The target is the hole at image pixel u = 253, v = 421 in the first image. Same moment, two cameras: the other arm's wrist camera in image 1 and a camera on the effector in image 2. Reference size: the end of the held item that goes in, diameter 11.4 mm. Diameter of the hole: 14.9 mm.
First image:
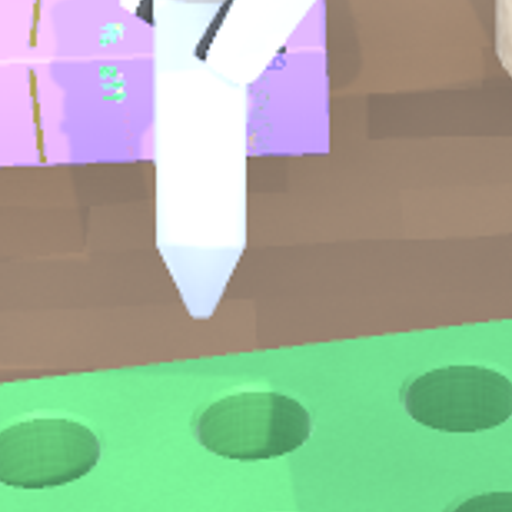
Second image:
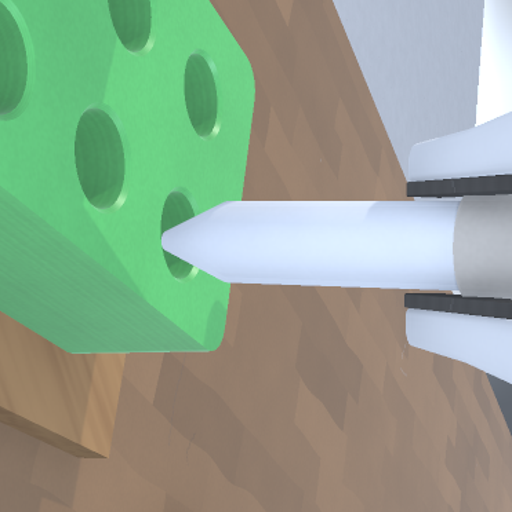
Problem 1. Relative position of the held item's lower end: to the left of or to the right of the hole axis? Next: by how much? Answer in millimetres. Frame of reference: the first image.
left, 6 mm
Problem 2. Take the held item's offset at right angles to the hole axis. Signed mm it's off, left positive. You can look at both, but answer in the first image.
6 mm
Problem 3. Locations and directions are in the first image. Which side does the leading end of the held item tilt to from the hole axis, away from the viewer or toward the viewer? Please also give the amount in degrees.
toward, 6 degrees
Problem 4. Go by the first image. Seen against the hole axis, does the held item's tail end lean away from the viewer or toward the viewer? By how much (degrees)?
away, 6 degrees
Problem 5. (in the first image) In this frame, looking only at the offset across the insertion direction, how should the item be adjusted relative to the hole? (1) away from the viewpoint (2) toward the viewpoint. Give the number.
2
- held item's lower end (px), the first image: [201, 312]
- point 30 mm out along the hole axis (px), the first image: [239, 224]
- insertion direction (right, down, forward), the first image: [0.03, 0.77, 0.64]
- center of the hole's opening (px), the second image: [104, 158]
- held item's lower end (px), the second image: [166, 240]
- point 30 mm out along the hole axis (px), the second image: [297, 142]
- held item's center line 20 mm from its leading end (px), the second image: [291, 242]
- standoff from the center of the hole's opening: 10 mm
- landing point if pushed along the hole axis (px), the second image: [106, 243]
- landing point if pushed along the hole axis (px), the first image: [206, 373]
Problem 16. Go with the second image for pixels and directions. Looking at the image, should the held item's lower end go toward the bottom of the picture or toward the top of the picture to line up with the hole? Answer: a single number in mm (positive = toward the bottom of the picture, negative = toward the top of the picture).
-12
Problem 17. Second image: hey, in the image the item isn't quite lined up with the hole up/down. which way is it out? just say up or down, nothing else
down
